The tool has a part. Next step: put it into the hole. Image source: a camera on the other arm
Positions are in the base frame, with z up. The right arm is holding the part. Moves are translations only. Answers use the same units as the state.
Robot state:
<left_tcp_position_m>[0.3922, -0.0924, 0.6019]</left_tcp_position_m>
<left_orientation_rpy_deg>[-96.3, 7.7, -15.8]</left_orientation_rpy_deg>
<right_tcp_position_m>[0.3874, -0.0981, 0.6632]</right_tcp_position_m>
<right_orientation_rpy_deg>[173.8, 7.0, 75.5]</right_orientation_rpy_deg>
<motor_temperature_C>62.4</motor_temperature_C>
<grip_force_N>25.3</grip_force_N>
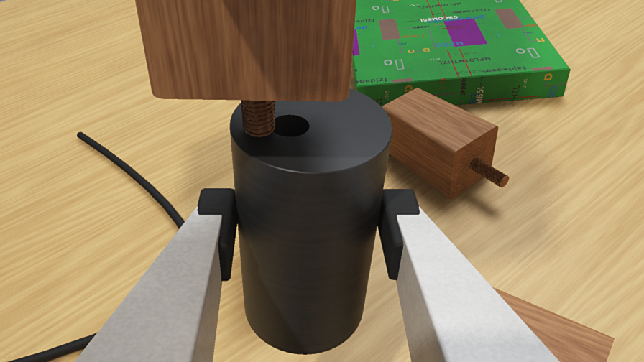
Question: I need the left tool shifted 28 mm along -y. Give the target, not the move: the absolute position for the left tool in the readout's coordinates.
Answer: [0.3922, -0.1204, 0.6019]
